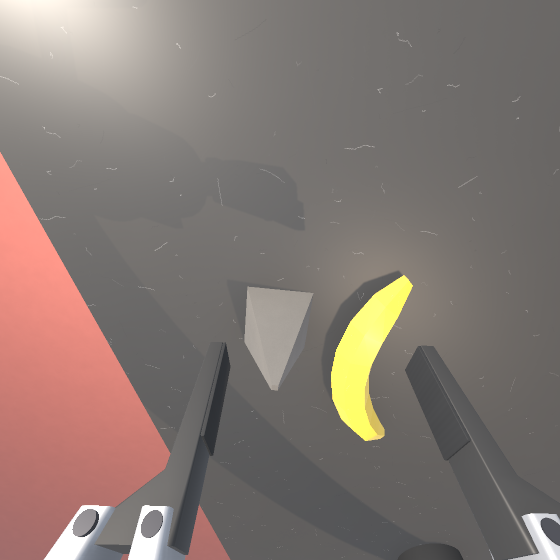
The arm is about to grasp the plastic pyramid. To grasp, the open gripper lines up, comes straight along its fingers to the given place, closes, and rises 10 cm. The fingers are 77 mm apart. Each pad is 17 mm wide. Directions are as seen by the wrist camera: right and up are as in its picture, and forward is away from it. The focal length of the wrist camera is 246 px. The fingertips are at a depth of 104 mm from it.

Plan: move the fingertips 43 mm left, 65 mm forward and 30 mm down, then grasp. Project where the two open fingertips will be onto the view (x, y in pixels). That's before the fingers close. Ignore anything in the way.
[185, 369] and [297, 371]

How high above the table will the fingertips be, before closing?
47 mm

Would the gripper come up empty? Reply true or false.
false

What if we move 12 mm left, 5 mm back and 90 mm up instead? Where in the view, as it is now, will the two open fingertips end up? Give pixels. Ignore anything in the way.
[196, 134] and [388, 137]

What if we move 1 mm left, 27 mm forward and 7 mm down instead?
[238, 352] and [382, 355]

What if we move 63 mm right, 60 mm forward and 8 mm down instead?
[342, 339] and [457, 341]

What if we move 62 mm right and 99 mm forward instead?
[329, 318] and [422, 320]
